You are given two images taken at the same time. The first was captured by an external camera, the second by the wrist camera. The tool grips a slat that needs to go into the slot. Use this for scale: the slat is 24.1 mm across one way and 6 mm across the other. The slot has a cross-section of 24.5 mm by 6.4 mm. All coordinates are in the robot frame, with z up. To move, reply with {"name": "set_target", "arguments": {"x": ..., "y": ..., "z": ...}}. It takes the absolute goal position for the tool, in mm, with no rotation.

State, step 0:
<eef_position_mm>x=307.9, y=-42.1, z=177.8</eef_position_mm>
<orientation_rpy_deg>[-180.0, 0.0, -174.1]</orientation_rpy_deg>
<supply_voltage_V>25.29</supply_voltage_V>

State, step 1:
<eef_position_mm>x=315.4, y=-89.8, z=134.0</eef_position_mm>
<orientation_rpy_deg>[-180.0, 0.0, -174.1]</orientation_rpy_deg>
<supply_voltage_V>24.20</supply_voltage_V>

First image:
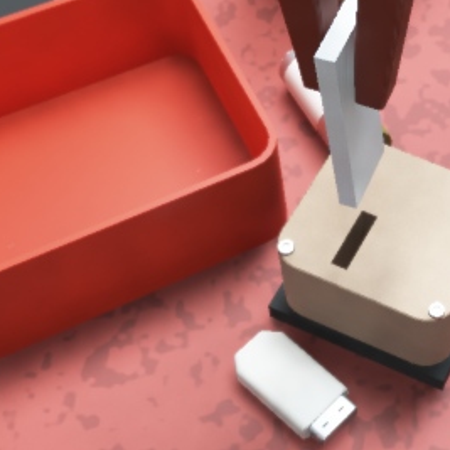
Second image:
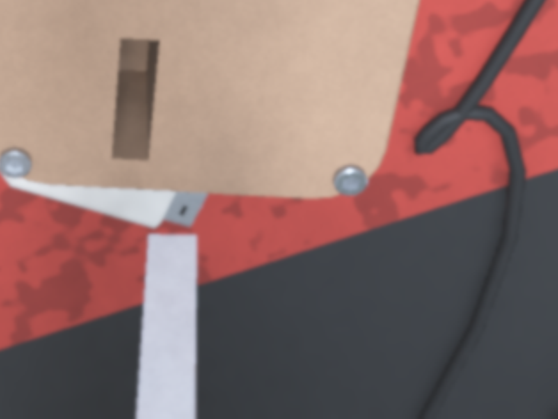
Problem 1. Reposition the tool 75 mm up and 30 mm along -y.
{"name": "set_target", "arguments": {"x": 315.4, "y": -119.8, "z": 209.0}}

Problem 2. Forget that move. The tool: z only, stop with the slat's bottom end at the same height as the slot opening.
{"name": "set_target", "arguments": {"x": 315.4, "y": -89.8, "z": 89.7}}

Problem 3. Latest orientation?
[-180.0, 0.0, -174.1]

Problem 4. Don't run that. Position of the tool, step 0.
x=307.9, y=-42.1, z=177.8
